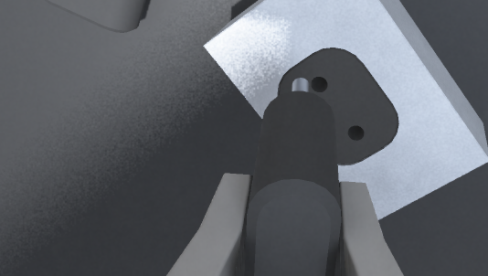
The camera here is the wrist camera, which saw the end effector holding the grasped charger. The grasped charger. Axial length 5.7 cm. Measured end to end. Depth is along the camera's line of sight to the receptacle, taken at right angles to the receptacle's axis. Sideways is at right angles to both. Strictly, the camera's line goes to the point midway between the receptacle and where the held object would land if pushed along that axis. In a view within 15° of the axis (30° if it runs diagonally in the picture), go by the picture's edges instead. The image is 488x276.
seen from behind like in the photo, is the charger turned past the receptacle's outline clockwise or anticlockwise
clockwise

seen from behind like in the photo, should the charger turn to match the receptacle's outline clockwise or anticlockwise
anticlockwise

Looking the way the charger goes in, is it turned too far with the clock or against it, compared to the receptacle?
With it

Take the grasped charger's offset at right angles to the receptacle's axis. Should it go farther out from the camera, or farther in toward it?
Farther out from the camera, 5.6 mm.

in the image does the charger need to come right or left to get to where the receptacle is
right

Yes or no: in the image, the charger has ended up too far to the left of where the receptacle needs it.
Yes

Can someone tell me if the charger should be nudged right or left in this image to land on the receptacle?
It should be nudged right.

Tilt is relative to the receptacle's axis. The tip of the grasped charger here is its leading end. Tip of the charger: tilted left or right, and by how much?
Left by 10.0°
